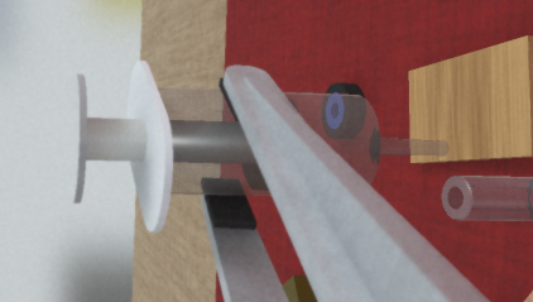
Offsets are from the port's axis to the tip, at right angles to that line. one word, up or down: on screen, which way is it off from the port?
up
